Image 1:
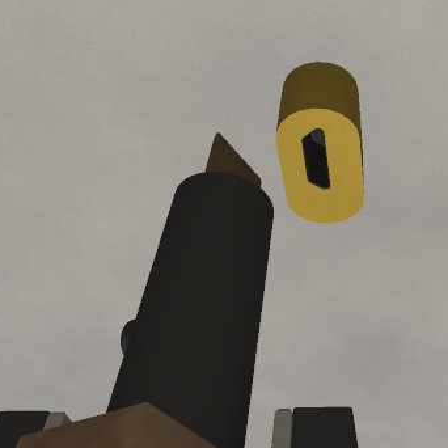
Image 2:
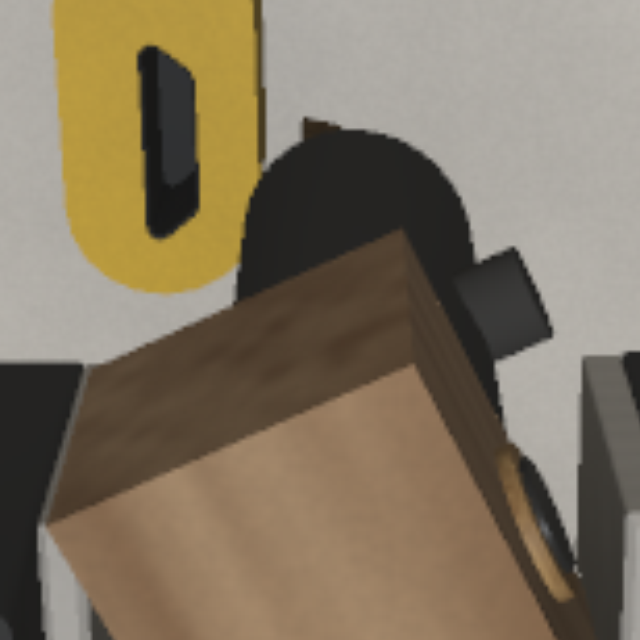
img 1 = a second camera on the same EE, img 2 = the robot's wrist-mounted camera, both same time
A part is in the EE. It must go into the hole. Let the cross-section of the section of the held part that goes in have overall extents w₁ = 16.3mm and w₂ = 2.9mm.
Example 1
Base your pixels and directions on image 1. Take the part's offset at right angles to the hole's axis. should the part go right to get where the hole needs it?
yes
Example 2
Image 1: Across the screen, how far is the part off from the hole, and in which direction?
17.0 mm to the left
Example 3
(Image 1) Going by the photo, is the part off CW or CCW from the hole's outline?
It's off 24.9° CCW.
